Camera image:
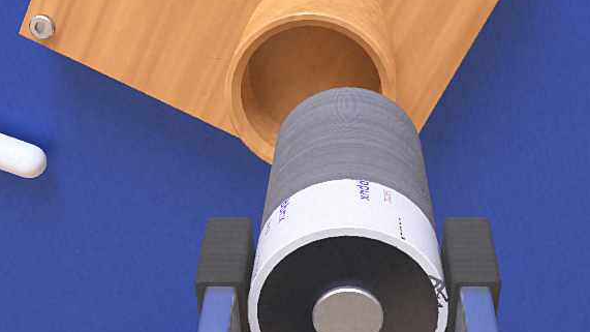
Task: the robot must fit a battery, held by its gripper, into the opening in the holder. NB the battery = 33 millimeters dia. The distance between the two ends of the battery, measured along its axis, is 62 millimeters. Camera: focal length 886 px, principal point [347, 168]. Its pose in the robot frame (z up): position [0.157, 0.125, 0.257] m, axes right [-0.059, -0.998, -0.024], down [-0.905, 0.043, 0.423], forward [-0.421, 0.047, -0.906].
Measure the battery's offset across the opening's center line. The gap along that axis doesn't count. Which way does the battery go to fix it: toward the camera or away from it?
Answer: Toward the camera, 6.3 mm.
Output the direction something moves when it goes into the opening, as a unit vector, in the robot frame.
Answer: [0.00, 0.00, -1.00]
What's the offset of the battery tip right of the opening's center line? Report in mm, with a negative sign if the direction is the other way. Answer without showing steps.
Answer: 10.1
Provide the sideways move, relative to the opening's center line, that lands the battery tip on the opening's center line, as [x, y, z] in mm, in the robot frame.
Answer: [7.9, 8.9, 0.0]
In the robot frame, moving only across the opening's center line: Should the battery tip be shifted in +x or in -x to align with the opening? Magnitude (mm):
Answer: +x, 7.9 mm
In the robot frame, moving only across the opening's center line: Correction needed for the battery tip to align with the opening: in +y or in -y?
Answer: +y
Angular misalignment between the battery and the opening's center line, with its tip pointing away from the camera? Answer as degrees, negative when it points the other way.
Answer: -1
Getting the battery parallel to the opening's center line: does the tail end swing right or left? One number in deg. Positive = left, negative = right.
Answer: 1
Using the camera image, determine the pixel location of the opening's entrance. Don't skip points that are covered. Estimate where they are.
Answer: [310, 97]
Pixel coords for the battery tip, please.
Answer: [348, 155]
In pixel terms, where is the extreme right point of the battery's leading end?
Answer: [420, 162]
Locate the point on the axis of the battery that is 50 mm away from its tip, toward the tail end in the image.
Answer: [348, 277]
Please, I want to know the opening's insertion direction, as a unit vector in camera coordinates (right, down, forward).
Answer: [0.02, -0.42, 0.91]
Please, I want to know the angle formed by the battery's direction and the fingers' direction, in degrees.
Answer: 10°
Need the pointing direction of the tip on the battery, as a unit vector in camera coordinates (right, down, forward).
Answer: [0.00, -0.44, 0.90]
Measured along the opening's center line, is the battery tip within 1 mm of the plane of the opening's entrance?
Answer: No
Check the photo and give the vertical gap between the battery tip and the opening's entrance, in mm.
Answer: 17.0 mm
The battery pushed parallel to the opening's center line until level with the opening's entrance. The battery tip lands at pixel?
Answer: [349, 126]
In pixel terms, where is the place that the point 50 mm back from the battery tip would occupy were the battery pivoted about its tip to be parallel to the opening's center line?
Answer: [341, 272]
